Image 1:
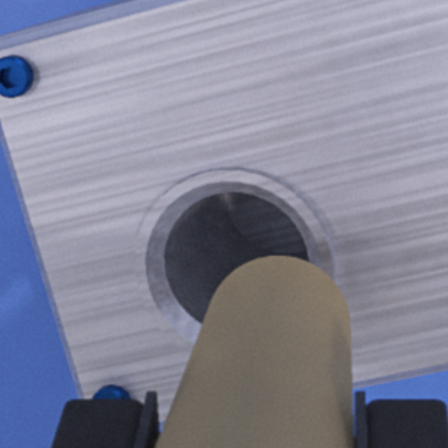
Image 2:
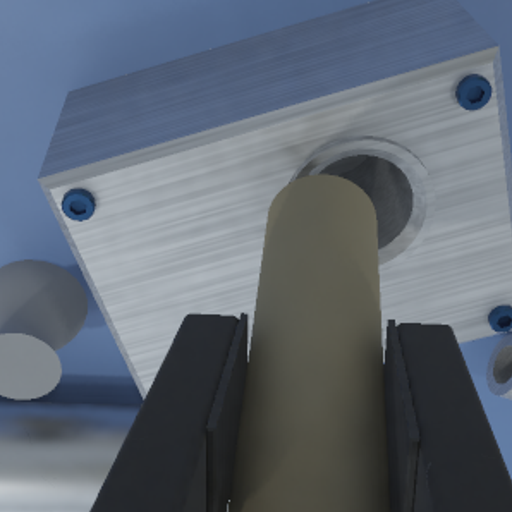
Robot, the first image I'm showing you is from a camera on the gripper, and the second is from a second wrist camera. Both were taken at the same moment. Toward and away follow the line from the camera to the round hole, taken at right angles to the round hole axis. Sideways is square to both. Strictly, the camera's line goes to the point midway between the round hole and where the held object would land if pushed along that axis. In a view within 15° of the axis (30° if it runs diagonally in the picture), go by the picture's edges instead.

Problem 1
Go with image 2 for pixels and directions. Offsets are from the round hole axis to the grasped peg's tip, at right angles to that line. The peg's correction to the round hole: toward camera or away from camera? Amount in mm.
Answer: Away from camera, 6 mm.
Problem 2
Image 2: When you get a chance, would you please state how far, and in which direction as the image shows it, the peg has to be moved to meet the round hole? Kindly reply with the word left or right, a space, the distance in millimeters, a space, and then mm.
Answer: right 6 mm
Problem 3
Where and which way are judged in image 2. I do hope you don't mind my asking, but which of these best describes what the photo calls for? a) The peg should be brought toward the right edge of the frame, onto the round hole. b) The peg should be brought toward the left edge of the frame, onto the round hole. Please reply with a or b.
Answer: a
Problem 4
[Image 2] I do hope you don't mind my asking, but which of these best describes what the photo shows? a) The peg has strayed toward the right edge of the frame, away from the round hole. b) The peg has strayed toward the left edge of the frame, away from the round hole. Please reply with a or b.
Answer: b
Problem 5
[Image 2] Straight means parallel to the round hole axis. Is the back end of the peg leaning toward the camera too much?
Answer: No
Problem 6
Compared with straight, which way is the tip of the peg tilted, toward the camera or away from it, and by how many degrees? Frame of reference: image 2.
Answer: Toward the camera, 2°
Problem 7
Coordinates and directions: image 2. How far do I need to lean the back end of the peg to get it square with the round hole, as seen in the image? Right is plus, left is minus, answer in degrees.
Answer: 9°
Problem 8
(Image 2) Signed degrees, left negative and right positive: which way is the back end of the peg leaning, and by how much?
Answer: -9°
